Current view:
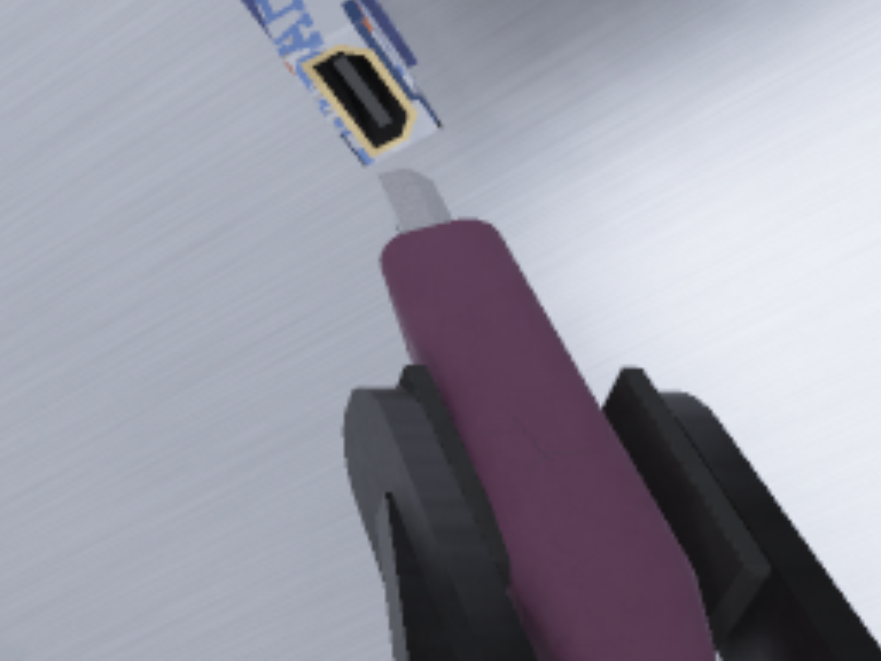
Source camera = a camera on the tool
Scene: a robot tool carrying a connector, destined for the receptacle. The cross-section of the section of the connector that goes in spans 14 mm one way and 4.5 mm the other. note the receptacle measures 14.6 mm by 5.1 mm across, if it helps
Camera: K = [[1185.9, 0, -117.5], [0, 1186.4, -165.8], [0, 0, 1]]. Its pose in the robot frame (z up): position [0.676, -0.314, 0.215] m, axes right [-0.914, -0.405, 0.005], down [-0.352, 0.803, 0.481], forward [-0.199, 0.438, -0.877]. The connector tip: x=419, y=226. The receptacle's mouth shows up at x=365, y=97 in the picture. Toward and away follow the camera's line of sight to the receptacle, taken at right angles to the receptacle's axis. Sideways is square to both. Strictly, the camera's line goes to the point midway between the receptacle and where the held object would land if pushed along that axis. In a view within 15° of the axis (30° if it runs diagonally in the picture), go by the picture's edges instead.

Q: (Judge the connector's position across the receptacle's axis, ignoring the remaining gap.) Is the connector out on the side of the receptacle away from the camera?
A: Yes
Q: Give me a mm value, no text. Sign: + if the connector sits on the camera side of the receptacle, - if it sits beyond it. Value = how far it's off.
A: -1.6
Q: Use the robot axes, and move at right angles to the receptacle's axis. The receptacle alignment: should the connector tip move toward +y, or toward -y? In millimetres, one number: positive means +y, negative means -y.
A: -1.9
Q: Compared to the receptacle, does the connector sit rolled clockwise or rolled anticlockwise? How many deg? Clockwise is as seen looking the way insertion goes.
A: Clockwise, 15°
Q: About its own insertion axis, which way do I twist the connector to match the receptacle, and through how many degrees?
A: Counterclockwise, through 15 degrees.
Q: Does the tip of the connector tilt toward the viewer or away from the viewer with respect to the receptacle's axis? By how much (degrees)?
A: Away, 10°
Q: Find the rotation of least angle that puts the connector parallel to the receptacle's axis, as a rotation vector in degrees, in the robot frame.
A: [-5, -9, 0]
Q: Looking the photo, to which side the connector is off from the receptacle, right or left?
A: Left
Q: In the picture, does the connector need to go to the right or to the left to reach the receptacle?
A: It needs to go to the right.
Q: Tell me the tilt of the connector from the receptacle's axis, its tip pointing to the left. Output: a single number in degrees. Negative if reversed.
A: -1
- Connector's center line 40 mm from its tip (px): x=621, y=643
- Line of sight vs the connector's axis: 41°
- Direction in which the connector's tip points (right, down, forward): [0.10, -0.35, 0.93]
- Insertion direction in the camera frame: [-0.01, -0.48, 0.88]
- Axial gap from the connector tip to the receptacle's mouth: 15.8 mm
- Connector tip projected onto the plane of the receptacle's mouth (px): x=359, y=111
